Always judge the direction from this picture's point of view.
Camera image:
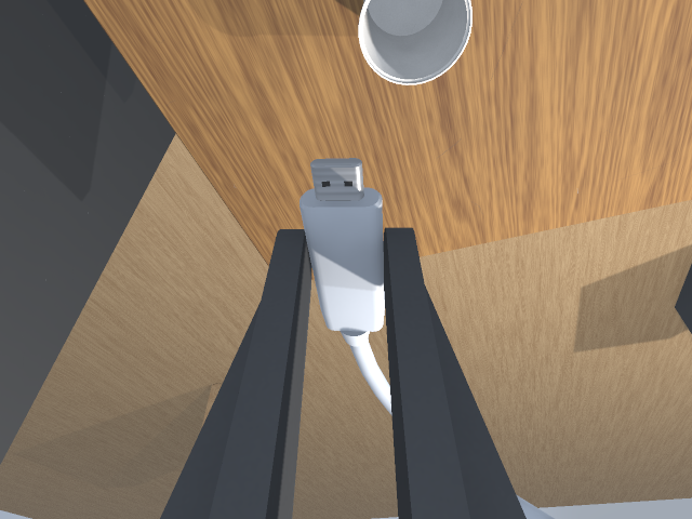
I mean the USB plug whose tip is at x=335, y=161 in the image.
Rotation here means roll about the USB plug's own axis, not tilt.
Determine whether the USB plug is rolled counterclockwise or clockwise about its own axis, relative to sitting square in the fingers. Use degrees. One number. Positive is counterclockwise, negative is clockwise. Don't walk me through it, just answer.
-4
